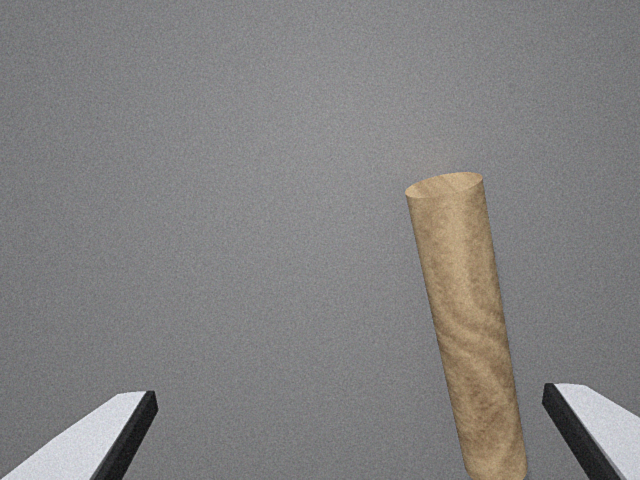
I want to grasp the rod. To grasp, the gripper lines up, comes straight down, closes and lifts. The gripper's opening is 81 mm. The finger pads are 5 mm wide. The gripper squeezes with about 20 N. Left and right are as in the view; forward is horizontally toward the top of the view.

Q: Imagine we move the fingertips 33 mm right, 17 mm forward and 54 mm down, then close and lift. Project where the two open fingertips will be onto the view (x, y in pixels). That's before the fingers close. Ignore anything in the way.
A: (320, 239) and (588, 230)

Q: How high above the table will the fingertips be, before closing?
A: 16 mm

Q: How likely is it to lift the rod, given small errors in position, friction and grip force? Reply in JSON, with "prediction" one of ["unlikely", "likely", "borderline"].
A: {"prediction": "borderline"}

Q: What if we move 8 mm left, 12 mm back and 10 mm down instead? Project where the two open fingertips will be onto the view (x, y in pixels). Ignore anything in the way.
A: (147, 410) and (482, 405)

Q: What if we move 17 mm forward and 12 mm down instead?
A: (168, 302) and (531, 292)

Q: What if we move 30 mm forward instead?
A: (138, 270) and (569, 257)

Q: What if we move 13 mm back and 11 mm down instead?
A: (180, 412) and (513, 406)

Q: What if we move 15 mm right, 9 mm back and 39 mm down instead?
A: (258, 336) and (532, 330)

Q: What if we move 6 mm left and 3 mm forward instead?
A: (127, 388) and (514, 380)

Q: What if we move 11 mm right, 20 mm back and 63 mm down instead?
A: (259, 327) and (488, 321)
